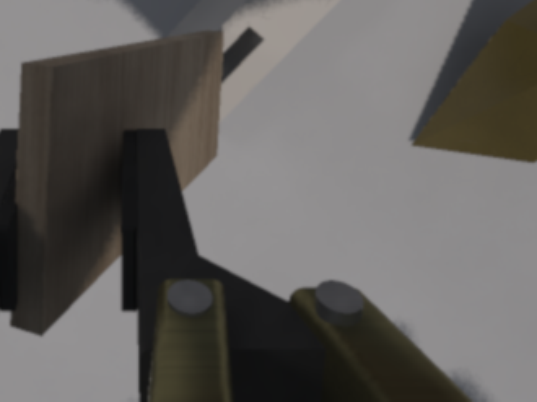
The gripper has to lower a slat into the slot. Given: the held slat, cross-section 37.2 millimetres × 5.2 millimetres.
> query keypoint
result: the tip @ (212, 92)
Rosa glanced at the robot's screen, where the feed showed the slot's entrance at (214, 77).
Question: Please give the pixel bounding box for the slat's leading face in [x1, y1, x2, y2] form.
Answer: [200, 30, 224, 155]

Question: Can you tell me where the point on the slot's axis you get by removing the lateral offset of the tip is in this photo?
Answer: (217, 87)

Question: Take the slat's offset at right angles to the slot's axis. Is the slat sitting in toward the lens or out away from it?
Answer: out

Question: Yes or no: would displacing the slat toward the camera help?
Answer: Yes

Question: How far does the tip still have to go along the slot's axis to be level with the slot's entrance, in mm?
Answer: 7.7 mm

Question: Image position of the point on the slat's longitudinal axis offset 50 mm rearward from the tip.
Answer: (154, 126)

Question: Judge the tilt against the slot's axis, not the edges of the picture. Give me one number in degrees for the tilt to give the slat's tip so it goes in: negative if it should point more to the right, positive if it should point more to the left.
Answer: +16°

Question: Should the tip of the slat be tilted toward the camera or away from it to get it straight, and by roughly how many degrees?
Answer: Toward the camera, 21°

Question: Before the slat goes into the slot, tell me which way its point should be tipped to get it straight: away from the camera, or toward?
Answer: Toward

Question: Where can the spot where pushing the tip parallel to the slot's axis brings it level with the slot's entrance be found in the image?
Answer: (209, 82)

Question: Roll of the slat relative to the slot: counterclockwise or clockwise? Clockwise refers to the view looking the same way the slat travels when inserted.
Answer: counterclockwise

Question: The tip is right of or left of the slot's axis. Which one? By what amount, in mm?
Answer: left, 1.9 mm
